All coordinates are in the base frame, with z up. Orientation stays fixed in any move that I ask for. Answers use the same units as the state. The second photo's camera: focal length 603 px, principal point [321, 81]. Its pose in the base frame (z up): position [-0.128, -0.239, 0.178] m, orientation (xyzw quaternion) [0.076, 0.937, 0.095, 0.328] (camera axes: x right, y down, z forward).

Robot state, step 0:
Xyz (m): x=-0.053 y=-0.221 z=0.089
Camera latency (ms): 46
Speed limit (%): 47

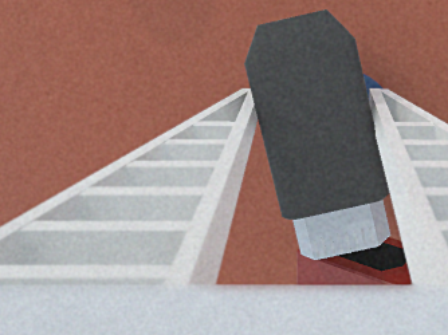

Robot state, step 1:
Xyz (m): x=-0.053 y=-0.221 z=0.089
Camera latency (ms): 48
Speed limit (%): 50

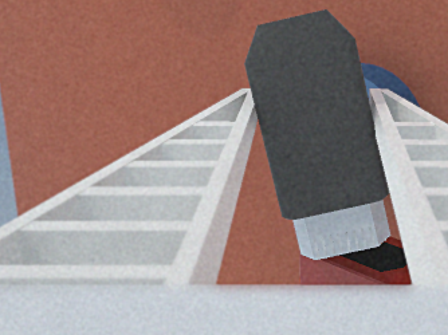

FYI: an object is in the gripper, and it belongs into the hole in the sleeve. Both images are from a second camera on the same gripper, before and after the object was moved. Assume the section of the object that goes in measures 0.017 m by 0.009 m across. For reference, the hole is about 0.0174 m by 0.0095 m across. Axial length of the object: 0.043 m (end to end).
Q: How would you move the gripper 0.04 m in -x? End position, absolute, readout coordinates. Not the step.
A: x=-0.093 y=-0.221 z=0.089
